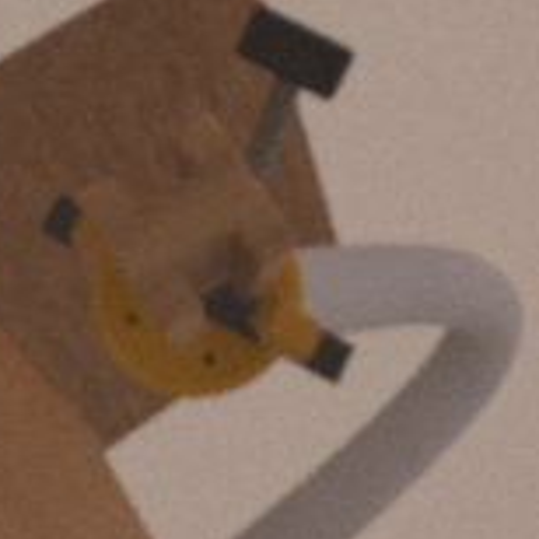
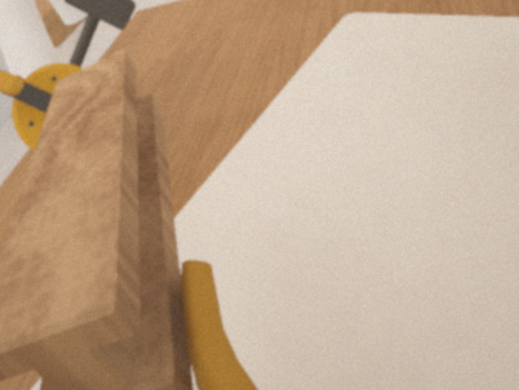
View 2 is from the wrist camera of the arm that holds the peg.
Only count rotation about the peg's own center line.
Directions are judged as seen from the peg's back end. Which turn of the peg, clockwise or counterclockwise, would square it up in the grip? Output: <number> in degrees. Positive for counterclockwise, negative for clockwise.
-28

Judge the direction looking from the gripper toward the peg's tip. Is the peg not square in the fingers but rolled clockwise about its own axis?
no
